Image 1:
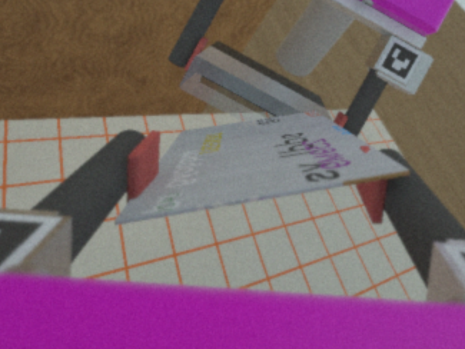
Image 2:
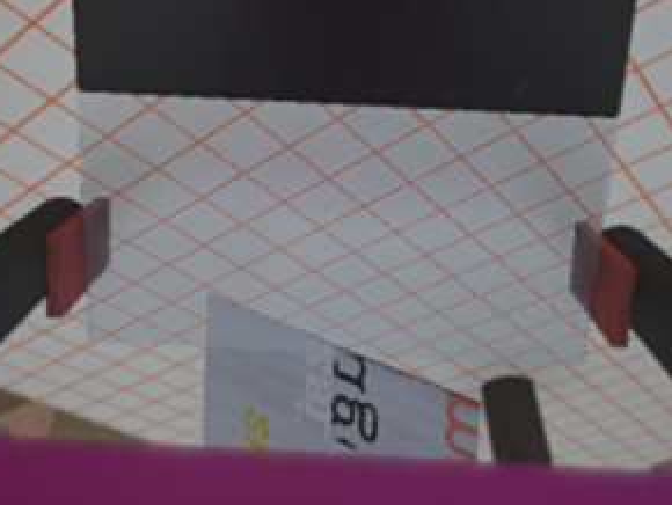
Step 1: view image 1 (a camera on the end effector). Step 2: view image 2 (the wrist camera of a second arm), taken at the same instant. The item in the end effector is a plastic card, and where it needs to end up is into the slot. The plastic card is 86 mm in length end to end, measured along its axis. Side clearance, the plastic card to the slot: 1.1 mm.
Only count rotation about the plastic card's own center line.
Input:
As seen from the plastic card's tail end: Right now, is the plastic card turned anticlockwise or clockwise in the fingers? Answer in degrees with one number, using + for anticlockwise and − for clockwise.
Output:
12
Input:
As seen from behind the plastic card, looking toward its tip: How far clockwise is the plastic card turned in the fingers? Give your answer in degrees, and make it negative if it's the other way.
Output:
-12
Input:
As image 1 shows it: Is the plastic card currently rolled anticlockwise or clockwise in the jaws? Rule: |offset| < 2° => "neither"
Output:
Anticlockwise
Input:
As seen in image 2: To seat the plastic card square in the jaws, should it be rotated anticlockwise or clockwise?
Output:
Anticlockwise
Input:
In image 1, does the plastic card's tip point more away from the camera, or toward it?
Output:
Away
